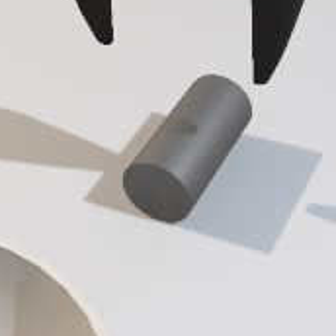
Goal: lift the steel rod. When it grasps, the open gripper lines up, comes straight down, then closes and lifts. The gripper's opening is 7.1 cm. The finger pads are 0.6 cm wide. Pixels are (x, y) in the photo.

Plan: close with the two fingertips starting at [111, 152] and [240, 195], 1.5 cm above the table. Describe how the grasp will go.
It's held firmly, and lifts cleanly.
